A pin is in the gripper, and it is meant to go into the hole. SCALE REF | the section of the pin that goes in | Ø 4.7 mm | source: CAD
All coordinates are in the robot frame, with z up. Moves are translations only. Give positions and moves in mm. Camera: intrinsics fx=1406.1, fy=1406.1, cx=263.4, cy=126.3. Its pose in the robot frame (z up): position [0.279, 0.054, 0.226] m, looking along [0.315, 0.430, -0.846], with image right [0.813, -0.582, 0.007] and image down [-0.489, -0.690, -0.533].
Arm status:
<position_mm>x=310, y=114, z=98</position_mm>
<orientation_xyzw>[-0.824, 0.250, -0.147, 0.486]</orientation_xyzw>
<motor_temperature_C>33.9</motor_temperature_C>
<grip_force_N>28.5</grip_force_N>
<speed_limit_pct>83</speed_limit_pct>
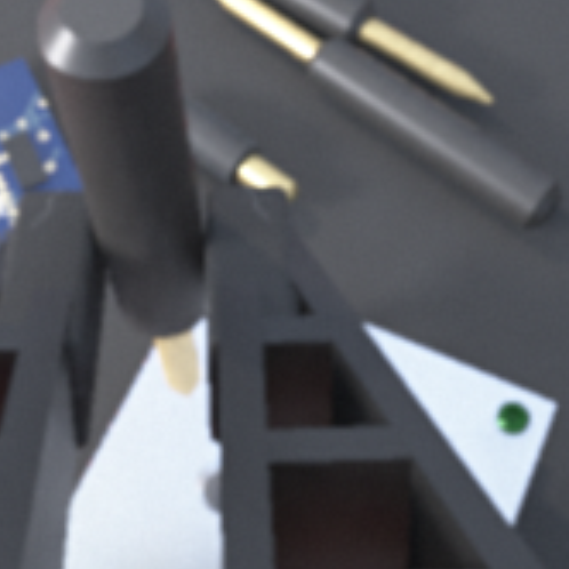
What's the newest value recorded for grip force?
28.5 N
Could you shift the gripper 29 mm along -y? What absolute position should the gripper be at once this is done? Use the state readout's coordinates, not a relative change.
x=310, y=85, z=98
